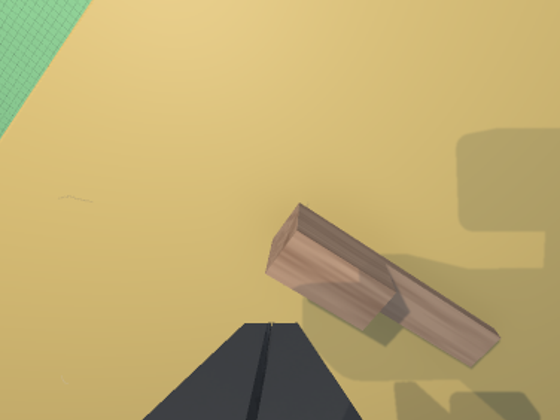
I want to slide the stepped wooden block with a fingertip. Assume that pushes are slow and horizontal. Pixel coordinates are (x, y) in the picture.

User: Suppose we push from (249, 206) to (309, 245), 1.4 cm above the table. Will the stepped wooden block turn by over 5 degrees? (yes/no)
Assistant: no
